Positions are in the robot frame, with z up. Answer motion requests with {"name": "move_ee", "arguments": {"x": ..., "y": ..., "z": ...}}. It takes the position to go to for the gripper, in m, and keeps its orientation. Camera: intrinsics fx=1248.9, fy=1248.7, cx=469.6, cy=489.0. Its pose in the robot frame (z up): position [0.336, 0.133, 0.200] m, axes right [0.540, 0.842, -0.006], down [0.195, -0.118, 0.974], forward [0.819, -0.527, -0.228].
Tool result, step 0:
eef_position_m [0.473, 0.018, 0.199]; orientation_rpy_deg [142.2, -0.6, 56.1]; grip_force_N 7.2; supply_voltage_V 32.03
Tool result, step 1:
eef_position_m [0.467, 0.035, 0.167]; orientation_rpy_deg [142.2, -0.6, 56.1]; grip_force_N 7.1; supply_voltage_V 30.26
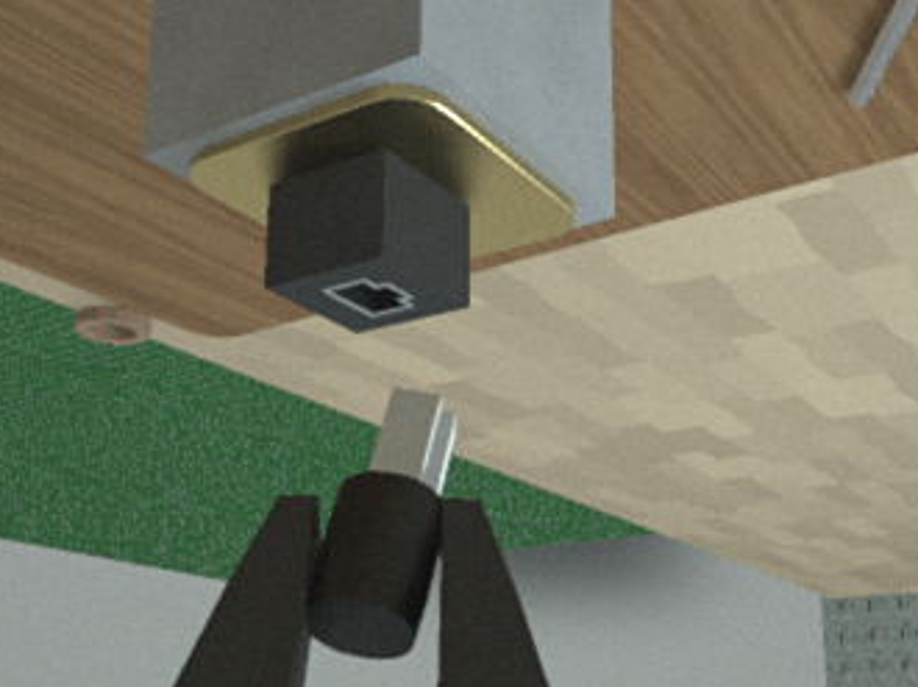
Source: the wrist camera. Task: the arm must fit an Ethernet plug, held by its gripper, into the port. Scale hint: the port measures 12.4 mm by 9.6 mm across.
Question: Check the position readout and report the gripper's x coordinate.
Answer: 0.467
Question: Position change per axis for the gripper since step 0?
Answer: [-0.006, 0.017, -0.032]
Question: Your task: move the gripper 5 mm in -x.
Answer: {"name": "move_ee", "arguments": {"x": 0.462, "y": 0.035, "z": 0.167}}
